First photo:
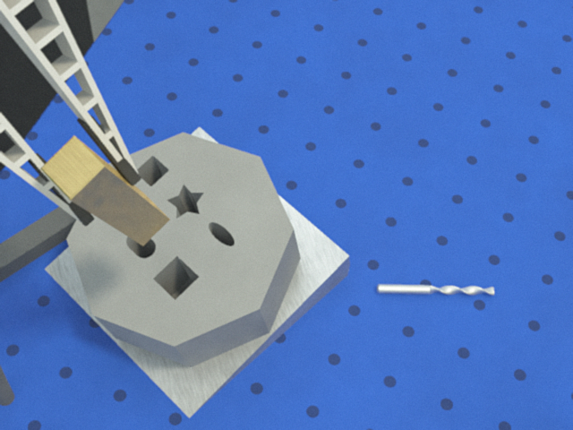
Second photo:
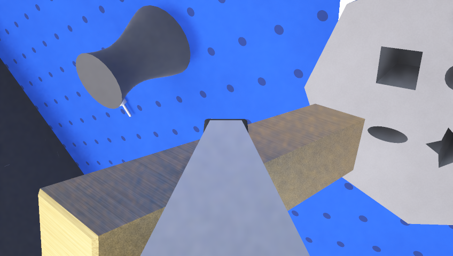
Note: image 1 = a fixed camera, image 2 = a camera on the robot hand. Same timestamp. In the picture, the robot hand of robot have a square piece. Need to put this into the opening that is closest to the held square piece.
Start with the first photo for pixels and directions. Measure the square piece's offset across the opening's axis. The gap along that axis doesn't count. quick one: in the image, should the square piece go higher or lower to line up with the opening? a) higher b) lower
b
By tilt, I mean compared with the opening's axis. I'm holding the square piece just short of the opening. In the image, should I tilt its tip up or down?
Down
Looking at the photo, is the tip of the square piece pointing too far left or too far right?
It's pointing too far right.
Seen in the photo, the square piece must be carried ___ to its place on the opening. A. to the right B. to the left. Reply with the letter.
B
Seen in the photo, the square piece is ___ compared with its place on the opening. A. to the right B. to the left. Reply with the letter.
A
